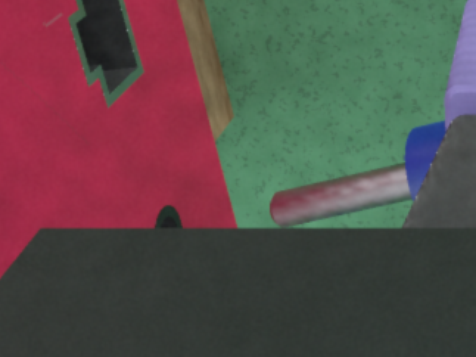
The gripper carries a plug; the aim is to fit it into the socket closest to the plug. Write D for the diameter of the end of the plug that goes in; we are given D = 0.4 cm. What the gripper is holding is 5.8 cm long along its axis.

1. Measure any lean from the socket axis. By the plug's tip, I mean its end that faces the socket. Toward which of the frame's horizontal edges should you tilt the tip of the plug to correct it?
Toward the top edge
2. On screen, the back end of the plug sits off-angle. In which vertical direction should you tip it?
Down
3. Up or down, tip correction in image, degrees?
Up 6°
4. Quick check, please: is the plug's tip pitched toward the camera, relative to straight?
No
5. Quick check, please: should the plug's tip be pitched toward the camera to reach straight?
Yes
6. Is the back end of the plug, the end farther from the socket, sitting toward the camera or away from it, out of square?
Toward the camera
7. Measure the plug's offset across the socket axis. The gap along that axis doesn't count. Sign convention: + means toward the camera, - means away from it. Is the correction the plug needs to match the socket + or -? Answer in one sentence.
The correction is +.
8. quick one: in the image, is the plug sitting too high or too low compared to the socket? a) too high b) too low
a
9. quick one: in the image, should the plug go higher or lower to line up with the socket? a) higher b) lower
b
